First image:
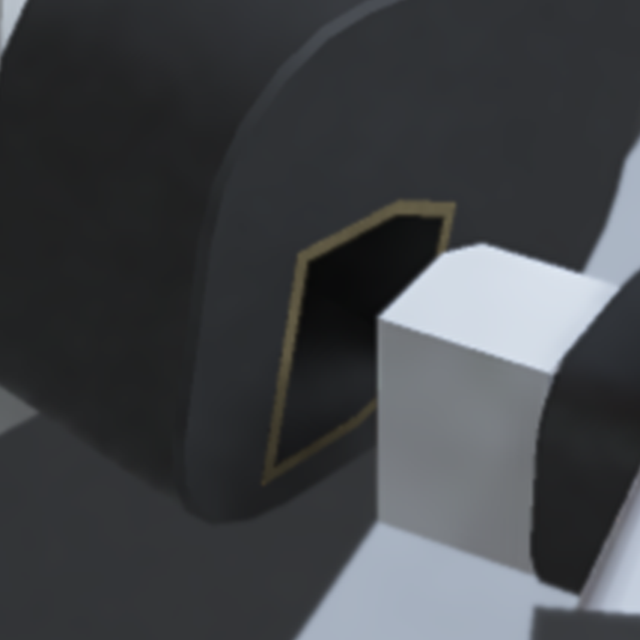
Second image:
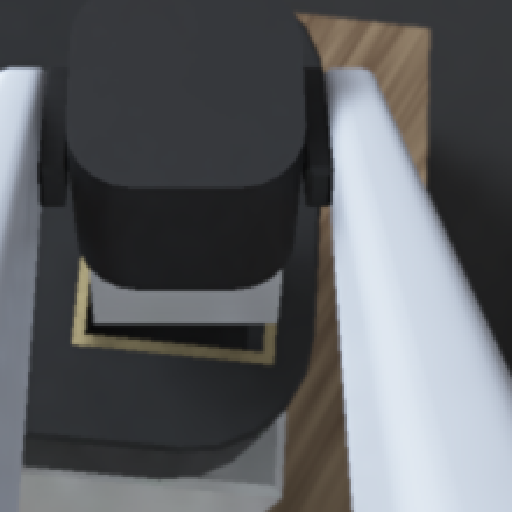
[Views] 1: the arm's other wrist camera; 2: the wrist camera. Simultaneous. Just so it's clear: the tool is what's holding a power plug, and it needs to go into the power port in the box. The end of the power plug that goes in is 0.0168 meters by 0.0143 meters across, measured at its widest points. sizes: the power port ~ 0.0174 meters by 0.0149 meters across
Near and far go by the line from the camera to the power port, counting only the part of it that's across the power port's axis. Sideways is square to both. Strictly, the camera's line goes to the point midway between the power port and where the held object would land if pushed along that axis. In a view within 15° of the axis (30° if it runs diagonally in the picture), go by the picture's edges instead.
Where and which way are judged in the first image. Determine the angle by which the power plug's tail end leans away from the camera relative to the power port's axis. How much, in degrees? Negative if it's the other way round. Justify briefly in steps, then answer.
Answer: If it were straight, the power plug would be seen about 64° from end-on
It's seen about 68° from end-on
Its tail end leans 68 - 64 = 4° away from the camera, so its tip points toward the camera
=> 4

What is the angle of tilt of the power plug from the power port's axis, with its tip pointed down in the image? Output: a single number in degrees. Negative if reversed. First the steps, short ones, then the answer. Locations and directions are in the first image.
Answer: Tip at (427, 365)
10 mm back along its center line: (560, 409)
If it were straight, that would be at (543, 436)
The difference has a component of 32.6 px up in the image
At about 15.06 px/mm, that's 32.6 / 15.06 = 2.2 mm
Its tail end leans asin(2.2 / 10) = 13° that way, so its tip points down in the image
=> 13

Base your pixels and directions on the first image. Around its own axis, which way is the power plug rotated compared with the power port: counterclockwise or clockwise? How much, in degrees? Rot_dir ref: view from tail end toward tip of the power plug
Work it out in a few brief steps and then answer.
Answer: Across its tip, its midline runs from (425, 462) to (430, 262)
Matched to the power port, that would run from (421, 466) to (434, 259)
So it's rolled about 4° counterclockwise
=> Counterclockwise, 4 degrees
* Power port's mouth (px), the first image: (362, 325)
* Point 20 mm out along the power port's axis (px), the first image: (593, 467)
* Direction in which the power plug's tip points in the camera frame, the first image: [-0.93, -0.28, 0.26]
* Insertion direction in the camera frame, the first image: [-0.82, -0.46, 0.34]
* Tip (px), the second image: (185, 254)
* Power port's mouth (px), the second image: (180, 268)
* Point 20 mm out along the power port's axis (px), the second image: (205, 211)
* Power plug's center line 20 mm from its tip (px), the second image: (185, 151)
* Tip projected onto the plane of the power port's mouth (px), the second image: (178, 269)
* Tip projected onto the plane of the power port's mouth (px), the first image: (361, 324)

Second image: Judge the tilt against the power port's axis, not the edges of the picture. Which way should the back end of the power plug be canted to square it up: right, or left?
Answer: It should be canted right.

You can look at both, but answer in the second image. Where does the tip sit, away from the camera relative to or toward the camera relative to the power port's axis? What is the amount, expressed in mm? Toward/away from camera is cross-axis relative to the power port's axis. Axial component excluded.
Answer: Toward, 0.2 mm

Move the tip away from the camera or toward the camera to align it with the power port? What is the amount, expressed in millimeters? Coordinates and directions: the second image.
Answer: Away, 0.2 mm
